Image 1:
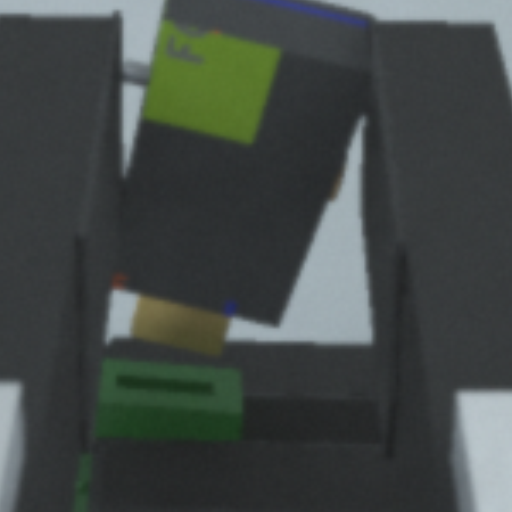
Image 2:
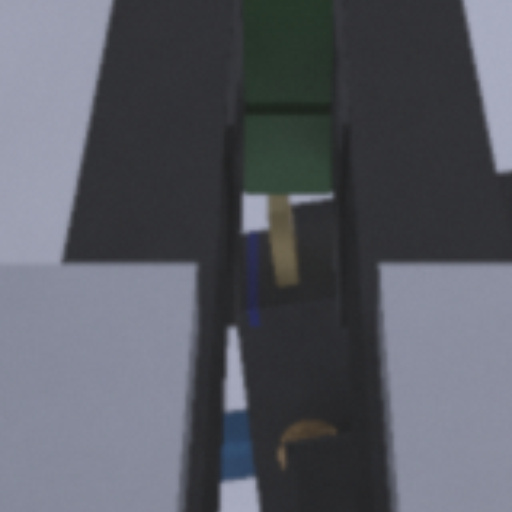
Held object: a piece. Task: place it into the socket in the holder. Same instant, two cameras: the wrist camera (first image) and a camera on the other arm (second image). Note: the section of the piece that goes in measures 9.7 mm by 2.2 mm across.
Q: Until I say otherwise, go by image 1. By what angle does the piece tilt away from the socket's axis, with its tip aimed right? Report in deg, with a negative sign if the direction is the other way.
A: -9
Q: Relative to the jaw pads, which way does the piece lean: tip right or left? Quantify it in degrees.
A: left, 14°
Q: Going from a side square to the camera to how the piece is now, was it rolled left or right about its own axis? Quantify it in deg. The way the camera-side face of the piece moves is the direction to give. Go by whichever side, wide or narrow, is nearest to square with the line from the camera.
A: right, 7°
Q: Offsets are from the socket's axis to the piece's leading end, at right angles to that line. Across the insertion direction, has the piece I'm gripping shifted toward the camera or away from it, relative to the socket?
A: It has shifted away from the camera.
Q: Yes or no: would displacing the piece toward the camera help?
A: Yes
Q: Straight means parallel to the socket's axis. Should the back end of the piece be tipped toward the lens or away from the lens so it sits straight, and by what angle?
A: Away from the lens, 8°
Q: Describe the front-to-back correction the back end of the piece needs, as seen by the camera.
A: Leaning away from the camera
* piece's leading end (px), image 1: [175, 339]
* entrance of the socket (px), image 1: [164, 384]
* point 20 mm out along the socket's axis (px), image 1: [183, 206]
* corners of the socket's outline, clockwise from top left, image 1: [116, 374], [212, 382], [213, 395], [115, 387]
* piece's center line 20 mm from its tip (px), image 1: [223, 178]
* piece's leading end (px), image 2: [276, 192]
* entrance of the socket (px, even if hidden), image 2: [287, 151]
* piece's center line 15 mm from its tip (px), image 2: [296, 322]
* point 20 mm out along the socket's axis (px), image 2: [287, 311]
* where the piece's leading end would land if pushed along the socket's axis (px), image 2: [276, 155]
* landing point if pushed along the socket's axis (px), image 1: [170, 379]
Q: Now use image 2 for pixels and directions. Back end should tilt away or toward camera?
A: away
